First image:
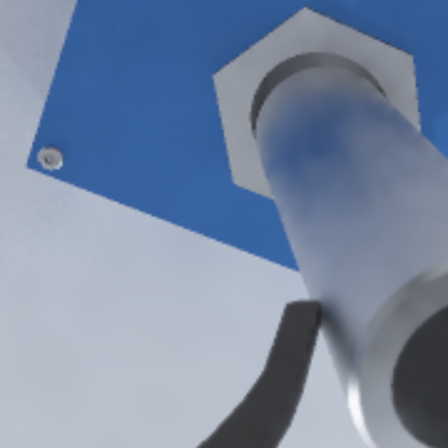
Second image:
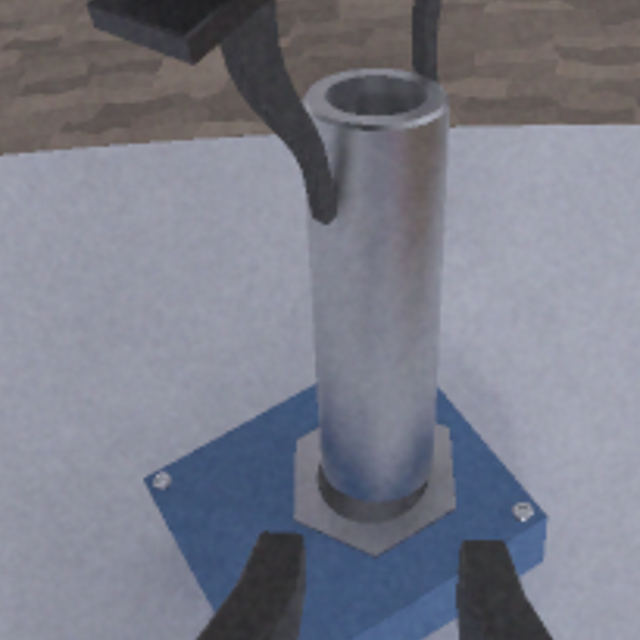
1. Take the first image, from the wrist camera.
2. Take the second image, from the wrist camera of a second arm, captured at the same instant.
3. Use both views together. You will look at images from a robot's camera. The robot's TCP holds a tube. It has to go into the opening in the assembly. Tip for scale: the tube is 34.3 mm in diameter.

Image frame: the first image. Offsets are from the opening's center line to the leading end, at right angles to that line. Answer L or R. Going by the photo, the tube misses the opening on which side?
R

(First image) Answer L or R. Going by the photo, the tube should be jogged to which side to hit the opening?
L

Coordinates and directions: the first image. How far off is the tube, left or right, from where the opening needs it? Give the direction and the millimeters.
2 mm right

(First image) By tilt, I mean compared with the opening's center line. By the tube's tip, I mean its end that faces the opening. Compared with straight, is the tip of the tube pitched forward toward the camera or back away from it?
The tip is pitched back away from the camera.

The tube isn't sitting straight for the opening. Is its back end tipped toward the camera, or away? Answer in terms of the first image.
Toward

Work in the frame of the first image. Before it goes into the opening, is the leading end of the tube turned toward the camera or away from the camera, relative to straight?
away

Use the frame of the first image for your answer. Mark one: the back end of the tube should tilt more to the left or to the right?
left

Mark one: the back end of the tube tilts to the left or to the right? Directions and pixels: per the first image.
right
